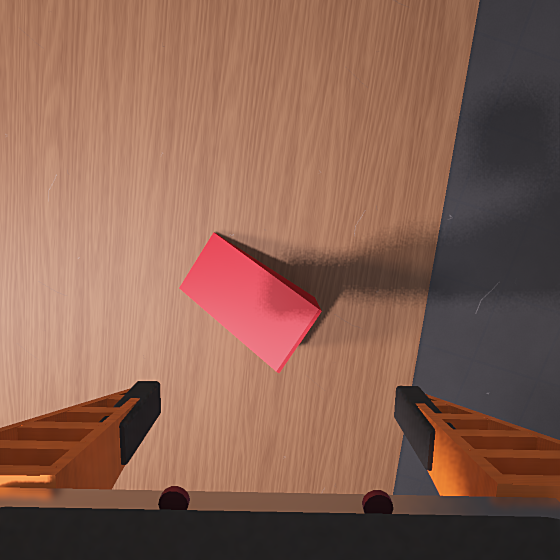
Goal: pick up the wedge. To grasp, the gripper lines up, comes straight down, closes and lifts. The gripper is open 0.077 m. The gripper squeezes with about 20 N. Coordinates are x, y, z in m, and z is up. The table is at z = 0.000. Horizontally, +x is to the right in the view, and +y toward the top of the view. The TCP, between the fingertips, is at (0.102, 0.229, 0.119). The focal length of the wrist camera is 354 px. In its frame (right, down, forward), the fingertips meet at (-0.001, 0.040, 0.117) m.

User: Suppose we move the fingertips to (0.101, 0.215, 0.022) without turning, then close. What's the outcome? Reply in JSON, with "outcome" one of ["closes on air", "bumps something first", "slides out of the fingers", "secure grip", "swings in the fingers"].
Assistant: {"outcome": "slides out of the fingers"}

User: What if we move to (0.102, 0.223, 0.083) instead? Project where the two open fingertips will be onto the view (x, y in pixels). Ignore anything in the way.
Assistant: (189, 371) and (367, 374)

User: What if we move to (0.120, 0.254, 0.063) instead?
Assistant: (236, 291) and (397, 294)

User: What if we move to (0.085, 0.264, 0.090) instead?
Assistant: (138, 279) and (333, 283)

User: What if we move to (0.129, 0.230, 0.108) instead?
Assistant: (248, 379) and (461, 383)
